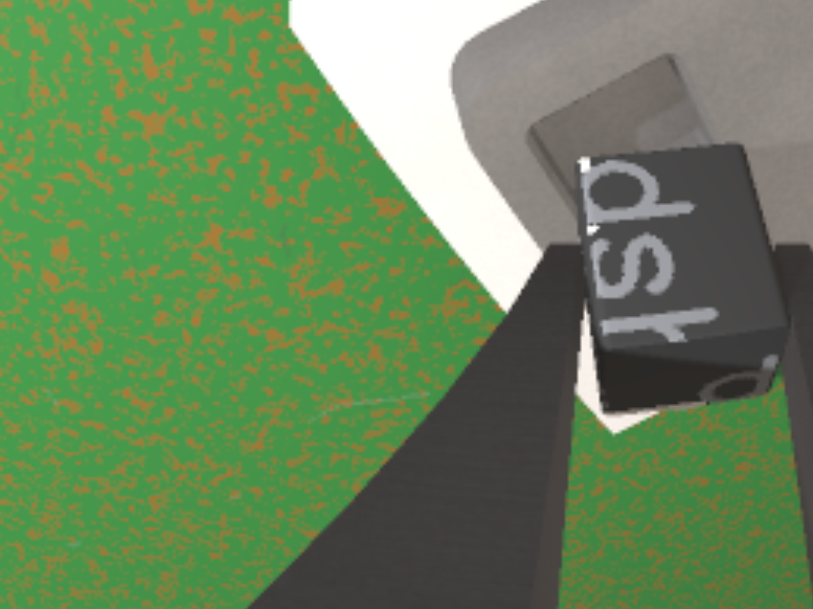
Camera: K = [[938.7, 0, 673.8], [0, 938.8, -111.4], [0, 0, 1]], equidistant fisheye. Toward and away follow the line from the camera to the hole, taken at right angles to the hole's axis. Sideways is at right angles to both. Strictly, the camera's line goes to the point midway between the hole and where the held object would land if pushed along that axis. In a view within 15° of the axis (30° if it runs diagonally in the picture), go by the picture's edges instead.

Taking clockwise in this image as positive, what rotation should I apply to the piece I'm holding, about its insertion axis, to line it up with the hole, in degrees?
-20°
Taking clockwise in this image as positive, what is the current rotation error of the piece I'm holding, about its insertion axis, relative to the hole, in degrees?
+20°
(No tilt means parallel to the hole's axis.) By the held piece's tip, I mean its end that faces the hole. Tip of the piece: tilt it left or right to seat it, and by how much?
Left by 15°
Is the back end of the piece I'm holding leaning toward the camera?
No.
